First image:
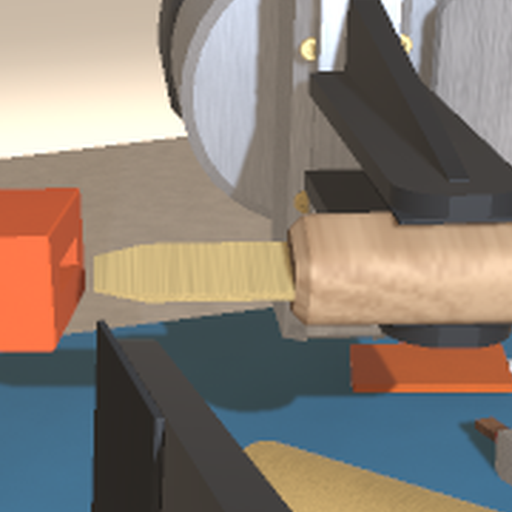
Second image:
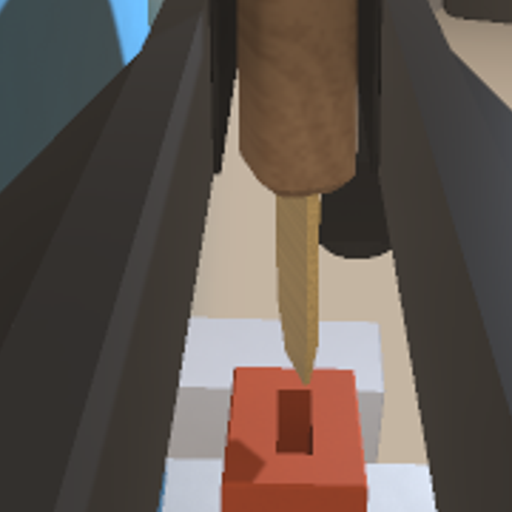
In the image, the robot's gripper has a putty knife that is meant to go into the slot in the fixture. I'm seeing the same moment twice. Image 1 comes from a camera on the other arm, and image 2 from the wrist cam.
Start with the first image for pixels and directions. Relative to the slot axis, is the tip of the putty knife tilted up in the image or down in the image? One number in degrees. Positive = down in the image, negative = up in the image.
0
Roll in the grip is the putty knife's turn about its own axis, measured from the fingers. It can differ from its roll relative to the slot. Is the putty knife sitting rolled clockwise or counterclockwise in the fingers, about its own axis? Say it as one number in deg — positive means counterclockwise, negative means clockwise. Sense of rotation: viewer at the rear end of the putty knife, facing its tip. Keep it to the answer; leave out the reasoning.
+19
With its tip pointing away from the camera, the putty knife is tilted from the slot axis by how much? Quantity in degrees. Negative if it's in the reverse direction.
-8
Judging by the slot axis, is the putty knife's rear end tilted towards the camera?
No
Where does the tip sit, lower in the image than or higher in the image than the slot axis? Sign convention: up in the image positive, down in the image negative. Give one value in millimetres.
-1.3
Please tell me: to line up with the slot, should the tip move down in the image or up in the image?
Up
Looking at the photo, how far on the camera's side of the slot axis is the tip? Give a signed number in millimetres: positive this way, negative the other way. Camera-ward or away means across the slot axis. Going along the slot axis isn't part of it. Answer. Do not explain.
+5.0
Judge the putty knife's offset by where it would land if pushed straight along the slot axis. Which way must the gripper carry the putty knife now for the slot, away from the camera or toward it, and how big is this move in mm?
Away from the camera, 5.0 mm.
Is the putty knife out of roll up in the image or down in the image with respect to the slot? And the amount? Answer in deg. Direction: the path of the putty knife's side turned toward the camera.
Down, 19 deg
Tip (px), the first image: [93, 273]
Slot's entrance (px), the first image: [68, 265]
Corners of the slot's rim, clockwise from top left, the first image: [76, 237], [77, 265], [60, 295], [58, 266]
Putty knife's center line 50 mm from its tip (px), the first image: [424, 267]
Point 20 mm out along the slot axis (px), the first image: [194, 263]
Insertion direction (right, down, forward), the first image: [-0.96, -0.01, 0.27]
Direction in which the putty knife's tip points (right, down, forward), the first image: [-0.99, 0.01, 0.12]
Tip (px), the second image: [297, 367]
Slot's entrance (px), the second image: [294, 420]
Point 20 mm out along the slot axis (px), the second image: [299, 281]
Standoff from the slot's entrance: 4.9 mm
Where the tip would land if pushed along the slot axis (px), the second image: [295, 400]
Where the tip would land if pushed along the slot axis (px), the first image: [62, 274]
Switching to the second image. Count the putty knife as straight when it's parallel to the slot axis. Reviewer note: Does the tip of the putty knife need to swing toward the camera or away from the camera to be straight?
The tip needs to swing 8° toward the camera.
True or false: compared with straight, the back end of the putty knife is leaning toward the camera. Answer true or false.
true
